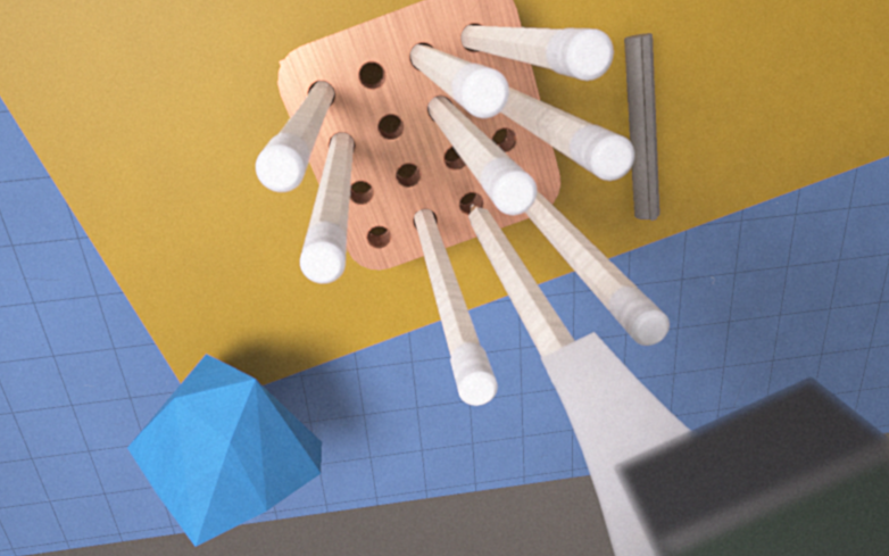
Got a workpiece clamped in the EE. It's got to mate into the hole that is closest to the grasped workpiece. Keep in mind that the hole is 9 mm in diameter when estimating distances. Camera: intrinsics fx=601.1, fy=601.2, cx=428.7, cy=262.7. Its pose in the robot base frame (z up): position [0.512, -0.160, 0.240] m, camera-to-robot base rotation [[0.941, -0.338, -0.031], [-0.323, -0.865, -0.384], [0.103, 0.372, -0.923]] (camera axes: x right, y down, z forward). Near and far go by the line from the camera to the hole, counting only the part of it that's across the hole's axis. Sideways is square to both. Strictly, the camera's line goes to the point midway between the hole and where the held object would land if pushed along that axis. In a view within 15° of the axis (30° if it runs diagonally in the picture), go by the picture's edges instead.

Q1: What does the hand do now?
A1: It's lined up and straight, so guide it straight in.
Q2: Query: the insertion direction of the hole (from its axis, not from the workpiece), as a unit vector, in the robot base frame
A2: [0.00, 0.00, -1.00]
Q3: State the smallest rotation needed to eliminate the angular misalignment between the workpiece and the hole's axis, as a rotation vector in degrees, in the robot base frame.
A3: [0, 0, 0]
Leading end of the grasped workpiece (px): [472, 206]
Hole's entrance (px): [471, 204]
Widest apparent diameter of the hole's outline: 24 px
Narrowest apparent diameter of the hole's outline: 23 px
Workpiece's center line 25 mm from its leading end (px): [485, 227]
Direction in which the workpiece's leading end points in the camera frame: [-0.10, -0.37, 0.92]
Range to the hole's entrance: 22.7 cm
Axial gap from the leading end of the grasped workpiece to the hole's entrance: 1.3 mm
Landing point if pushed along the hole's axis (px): [471, 205]
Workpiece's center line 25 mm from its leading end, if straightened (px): [485, 227]
